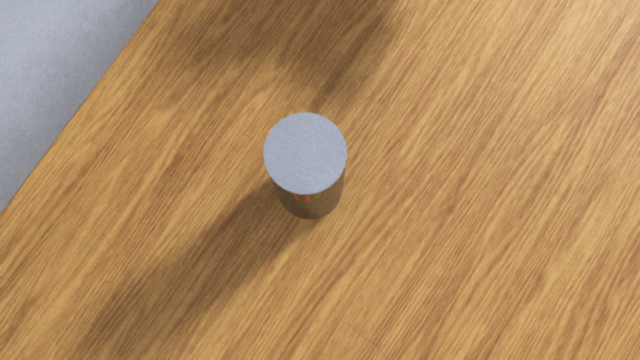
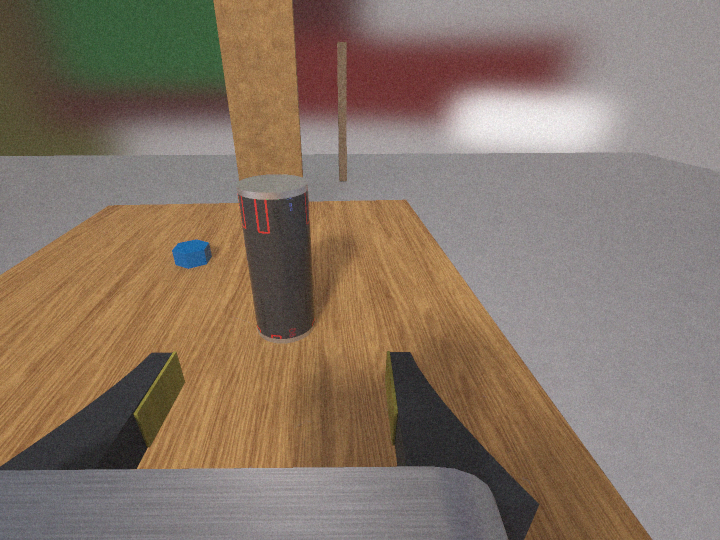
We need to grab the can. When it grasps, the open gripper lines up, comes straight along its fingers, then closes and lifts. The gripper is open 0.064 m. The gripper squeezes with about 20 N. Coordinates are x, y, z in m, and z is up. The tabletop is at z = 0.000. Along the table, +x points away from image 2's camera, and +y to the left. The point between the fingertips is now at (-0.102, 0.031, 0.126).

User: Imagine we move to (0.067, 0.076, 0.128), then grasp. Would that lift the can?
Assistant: No

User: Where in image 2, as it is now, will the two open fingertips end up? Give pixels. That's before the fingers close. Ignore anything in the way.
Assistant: (219, 198) and (308, 198)
